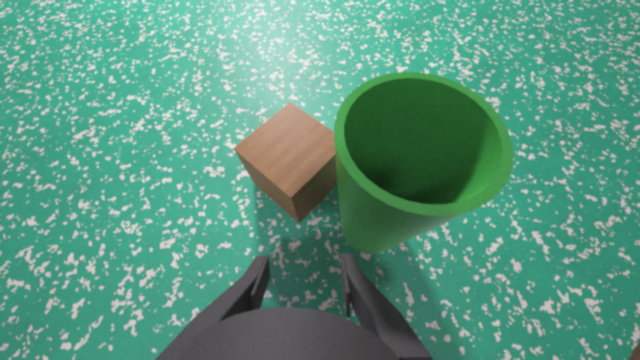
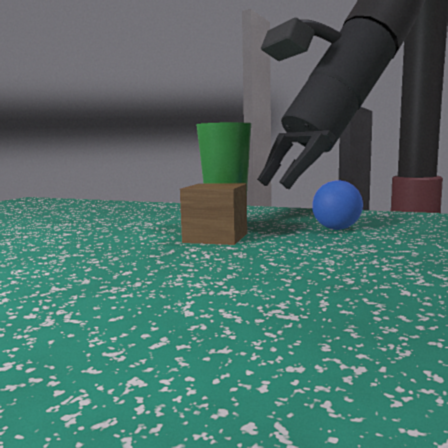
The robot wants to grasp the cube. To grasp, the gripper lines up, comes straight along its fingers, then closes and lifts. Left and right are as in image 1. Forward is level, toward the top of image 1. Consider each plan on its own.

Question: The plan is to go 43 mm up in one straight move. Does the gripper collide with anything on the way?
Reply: No.

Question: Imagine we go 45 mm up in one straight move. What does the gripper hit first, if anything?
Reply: Nothing

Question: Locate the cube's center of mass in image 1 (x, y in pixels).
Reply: [295, 165]
